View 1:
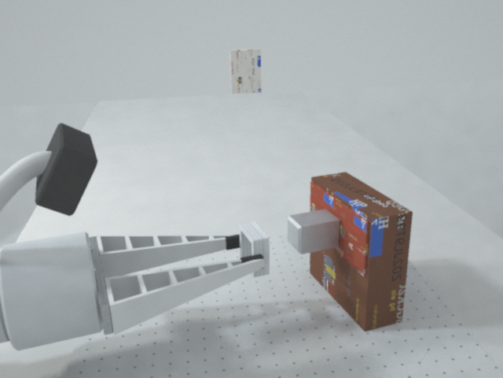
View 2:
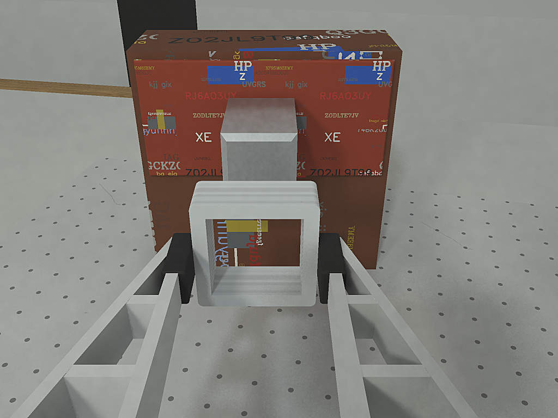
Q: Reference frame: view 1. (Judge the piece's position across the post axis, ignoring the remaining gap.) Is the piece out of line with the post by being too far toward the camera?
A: No
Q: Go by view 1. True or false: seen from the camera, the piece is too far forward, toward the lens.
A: False
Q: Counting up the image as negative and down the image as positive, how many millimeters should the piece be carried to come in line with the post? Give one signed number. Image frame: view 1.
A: -5.1 mm
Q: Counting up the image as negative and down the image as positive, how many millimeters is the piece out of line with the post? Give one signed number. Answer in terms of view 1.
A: +5.1 mm
